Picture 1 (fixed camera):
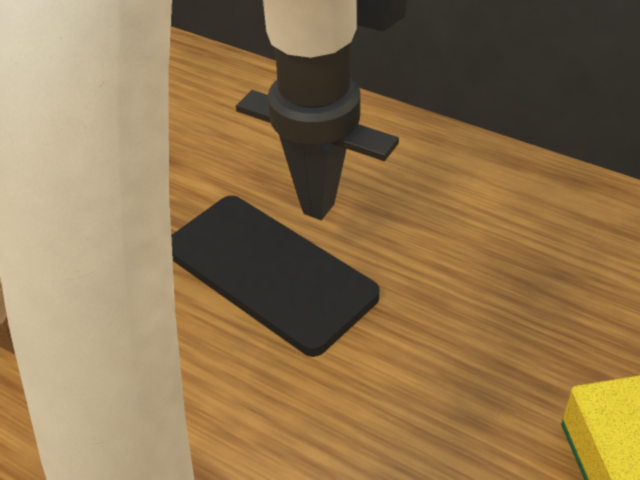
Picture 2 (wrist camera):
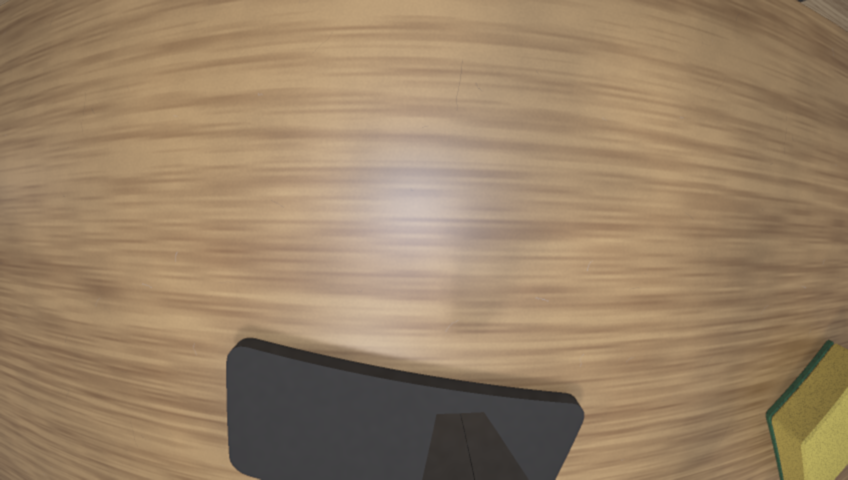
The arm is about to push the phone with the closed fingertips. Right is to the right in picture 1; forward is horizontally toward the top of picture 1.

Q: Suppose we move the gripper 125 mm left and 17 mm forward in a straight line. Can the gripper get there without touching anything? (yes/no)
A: yes
